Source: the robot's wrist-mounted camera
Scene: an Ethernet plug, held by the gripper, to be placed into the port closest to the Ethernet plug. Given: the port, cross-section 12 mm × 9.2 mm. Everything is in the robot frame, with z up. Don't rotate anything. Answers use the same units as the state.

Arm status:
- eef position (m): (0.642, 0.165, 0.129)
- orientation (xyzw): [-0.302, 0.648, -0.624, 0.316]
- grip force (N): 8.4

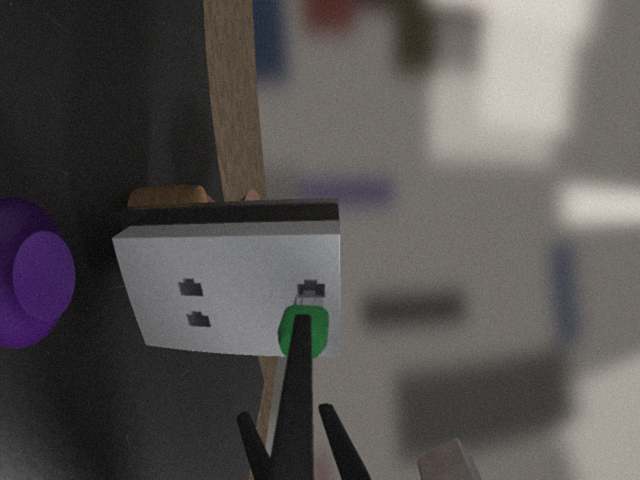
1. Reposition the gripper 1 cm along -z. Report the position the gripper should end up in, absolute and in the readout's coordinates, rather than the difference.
(0.642, 0.165, 0.119)
